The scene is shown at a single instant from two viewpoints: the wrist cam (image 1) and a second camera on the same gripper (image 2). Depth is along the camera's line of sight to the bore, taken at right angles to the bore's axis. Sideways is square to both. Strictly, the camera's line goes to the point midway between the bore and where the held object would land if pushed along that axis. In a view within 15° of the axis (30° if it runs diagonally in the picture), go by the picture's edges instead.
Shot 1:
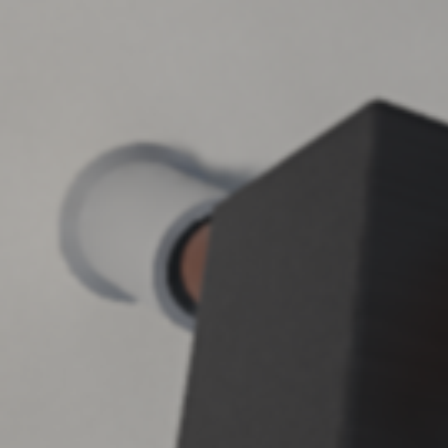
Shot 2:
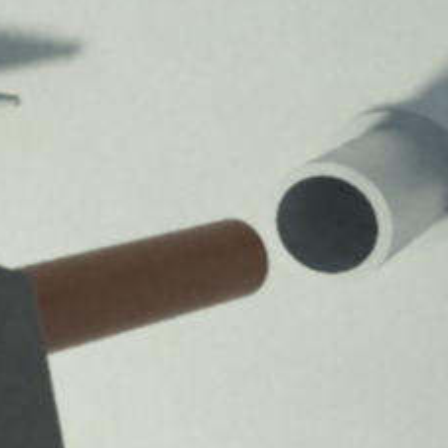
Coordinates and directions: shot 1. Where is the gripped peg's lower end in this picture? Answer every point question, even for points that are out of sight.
(225, 265)

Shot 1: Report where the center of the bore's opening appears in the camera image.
(219, 266)

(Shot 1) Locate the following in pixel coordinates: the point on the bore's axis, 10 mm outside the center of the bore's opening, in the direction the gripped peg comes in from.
(264, 291)

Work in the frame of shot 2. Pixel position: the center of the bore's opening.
(325, 224)

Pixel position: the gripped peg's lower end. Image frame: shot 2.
(242, 255)

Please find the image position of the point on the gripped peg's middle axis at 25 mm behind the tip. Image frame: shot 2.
(64, 302)

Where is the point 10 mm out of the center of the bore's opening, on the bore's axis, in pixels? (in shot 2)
(288, 248)

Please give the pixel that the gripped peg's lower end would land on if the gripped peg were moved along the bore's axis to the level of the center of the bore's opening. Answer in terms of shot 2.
(281, 232)

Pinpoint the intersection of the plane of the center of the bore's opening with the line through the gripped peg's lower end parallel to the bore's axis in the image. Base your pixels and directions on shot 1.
(180, 241)

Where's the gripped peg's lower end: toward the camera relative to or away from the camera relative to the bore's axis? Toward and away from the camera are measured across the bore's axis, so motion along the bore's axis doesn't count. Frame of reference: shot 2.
Away

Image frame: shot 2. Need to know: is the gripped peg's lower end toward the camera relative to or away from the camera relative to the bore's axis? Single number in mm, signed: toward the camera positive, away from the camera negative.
-4.6

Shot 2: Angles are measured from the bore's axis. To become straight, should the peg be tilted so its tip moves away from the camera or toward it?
It should be tilted so its tip moves away from the camera.

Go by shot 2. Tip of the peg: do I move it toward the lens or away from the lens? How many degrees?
Away from the lens, 9.6°

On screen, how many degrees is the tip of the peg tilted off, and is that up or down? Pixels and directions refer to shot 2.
10.7°, down

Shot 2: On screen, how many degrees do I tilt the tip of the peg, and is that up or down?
10.7°, up

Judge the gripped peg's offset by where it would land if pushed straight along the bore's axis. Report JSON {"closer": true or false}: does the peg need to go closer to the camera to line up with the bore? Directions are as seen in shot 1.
{"closer": false}

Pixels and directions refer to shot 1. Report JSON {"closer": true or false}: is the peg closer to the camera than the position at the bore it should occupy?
{"closer": true}
